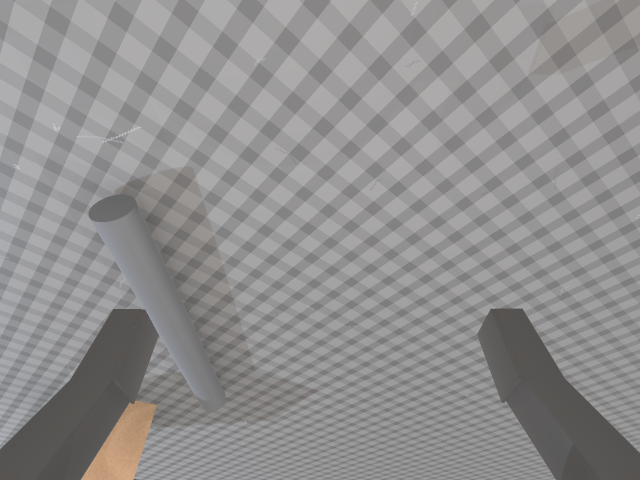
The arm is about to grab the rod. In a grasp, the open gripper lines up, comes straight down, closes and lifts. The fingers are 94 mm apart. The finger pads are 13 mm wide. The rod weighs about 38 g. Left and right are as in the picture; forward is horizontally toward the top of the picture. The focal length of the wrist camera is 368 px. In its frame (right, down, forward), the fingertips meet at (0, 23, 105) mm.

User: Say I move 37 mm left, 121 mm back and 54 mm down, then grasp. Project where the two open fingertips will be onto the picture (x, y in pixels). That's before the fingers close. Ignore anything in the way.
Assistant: (182, 361) and (335, 361)

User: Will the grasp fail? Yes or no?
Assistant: Yes
